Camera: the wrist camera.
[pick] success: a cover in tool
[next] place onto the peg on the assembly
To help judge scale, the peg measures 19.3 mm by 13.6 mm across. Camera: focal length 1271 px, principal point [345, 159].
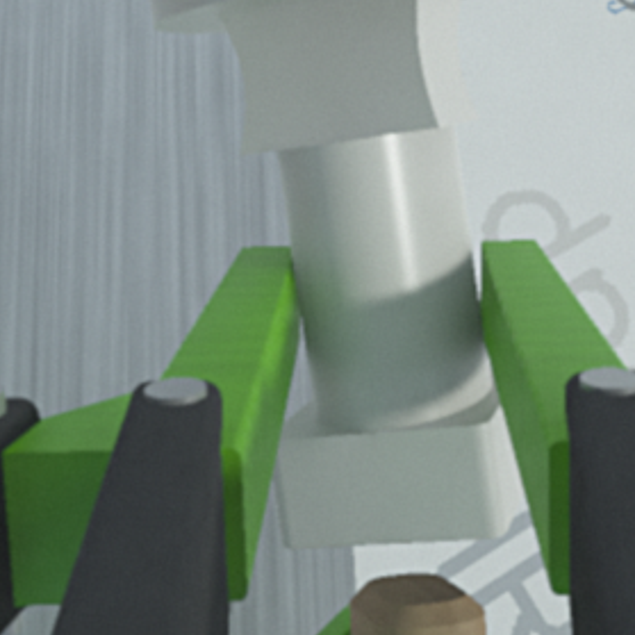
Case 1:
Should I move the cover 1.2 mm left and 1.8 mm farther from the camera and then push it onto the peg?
Not yet. That move goes the wrong way. Swing the cover's back end 5 deg right and 7 deg farther from the camera, pivoting on its leading end. Twist it 32 deg counterclockwise, as seen from its back end. Shift the cover 1.2 mm left and 1.8 mm closer to the camera. Then push it straight on.
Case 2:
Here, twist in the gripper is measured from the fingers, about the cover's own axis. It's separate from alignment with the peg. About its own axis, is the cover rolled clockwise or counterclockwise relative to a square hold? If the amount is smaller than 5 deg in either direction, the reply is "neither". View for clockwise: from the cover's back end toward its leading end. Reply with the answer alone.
clockwise
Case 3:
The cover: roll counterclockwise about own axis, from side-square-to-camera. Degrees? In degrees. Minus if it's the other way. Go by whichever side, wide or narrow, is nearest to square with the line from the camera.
-15
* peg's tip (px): [414, 587]
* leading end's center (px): [419, 498]
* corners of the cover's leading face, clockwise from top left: [352, 466], [541, 454], [504, 539], [277, 550]
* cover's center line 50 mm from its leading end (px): [359, 83]
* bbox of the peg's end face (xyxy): [367, 572, 464, 604]
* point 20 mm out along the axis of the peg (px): [404, 414]
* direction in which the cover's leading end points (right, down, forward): [0.14, 0.99, 0.03]
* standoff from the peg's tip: 9.9 mm
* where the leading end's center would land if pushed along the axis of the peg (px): [424, 583]
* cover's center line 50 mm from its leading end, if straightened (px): [393, 83]
